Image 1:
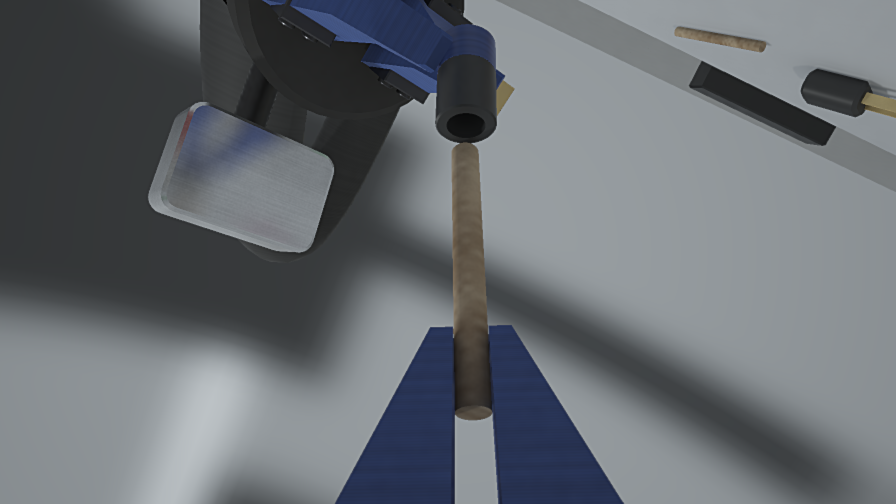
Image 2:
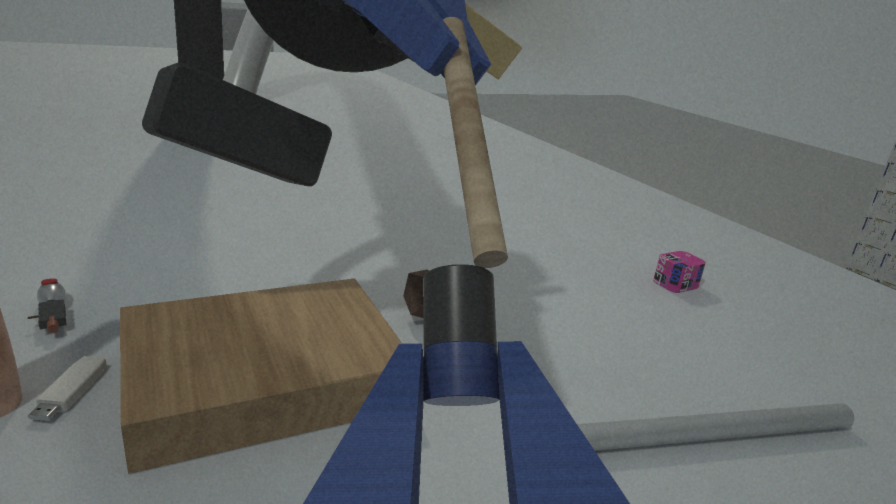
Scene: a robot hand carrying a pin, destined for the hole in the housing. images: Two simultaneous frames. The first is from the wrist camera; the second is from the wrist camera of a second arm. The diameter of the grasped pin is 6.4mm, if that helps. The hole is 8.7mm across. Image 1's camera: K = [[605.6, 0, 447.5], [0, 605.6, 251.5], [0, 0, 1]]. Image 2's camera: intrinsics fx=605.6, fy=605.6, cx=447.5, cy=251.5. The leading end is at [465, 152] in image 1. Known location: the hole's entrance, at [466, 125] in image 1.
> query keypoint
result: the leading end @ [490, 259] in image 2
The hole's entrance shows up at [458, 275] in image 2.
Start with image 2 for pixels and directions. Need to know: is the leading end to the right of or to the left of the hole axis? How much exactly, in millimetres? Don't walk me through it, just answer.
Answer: Right, 6.3 mm
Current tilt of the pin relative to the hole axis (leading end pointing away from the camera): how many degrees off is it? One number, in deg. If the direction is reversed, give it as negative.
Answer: -8.7
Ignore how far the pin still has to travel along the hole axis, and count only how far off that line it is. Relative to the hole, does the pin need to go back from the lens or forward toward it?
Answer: Back from the lens, 6.4 mm.
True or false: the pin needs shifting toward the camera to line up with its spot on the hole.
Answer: False
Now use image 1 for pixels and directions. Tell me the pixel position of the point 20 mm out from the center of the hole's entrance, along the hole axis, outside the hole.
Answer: [465, 202]
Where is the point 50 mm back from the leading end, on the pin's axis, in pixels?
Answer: [471, 340]
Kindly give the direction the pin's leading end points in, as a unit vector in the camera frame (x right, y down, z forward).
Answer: [-0.01, -0.79, 0.61]
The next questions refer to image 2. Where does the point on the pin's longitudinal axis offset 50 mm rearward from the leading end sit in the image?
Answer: [457, 69]
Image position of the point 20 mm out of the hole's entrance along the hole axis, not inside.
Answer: [456, 184]
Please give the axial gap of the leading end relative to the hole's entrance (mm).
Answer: 0.7 mm
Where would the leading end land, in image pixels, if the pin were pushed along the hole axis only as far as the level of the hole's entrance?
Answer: [491, 263]
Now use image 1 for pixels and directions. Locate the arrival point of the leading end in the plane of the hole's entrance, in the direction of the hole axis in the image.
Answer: [465, 150]
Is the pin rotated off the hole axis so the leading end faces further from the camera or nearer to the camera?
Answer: Further
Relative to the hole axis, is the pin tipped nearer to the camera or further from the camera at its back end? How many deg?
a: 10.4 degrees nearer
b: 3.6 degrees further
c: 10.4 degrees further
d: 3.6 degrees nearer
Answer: a
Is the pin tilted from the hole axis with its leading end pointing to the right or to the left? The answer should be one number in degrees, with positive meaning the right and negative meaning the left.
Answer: -1.8
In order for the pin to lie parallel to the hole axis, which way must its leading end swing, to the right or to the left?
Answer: Right
